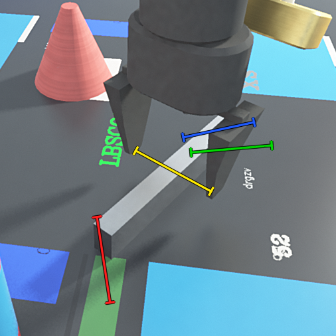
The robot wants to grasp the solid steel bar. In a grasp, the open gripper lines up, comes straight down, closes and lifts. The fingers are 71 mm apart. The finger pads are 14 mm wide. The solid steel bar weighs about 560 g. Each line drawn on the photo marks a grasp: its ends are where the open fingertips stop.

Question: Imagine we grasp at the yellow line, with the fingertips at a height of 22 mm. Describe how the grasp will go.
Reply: It's held firmly, and lifts cleanly.
